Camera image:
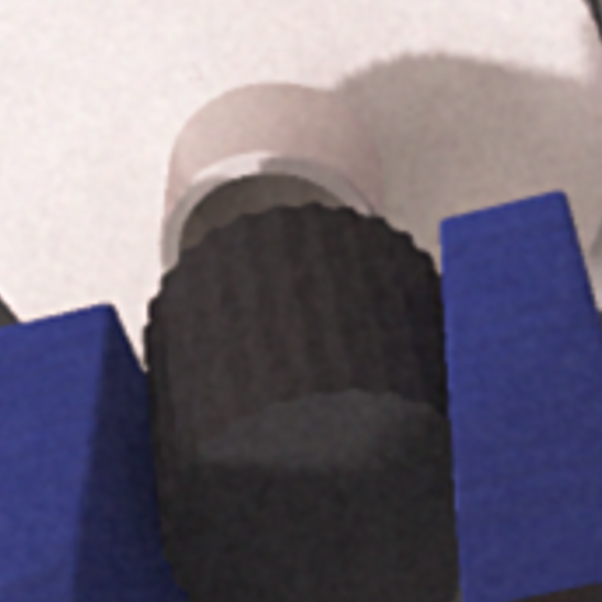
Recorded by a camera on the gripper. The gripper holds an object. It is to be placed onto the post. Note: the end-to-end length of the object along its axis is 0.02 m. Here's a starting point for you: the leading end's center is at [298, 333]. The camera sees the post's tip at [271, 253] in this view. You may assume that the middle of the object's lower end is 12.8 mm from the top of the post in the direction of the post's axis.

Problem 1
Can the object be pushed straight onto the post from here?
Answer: Not yet. Tilt the object's rear end 8 degrees to the left and 2 degrees toward the viewer, pivoting on its leading end. Move the object 2 mm to the left and 2 mm away from the viewer. Then guide it straight on.

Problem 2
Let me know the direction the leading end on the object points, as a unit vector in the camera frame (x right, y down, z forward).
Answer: [-0.12, -0.66, 0.74]

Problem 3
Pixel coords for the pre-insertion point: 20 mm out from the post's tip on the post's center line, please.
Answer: [262, 411]

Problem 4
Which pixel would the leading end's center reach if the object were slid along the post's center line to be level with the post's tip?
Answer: [301, 236]

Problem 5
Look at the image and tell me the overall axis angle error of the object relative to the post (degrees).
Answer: 8
